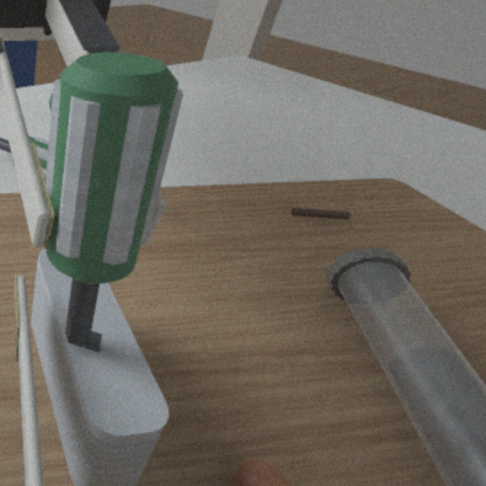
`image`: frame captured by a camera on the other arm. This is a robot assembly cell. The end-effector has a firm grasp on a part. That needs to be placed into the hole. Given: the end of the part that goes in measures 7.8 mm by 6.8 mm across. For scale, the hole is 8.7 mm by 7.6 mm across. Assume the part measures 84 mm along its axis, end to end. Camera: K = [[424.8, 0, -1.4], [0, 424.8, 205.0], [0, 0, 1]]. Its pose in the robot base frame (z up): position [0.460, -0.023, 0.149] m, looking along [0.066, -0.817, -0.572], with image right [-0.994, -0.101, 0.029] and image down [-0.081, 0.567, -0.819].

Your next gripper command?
Move the part 5.2 mm to the right and 2.4 mm further from the camera. Then slide it straight in.
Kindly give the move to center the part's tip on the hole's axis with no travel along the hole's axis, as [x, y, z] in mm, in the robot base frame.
[-5.6, -1.1, 0.0]
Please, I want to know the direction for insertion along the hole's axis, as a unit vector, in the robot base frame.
[0.00, 0.00, -1.00]
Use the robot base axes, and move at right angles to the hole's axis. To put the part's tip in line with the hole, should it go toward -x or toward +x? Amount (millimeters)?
5.6 mm -x
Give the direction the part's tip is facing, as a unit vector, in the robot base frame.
[-0.03, 0.04, -1.00]
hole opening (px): [93, 340]
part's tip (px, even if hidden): [77, 337]
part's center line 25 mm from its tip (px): [86, 277]
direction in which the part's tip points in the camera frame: [-0.01, 0.84, 0.54]
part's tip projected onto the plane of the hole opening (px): [76, 342]
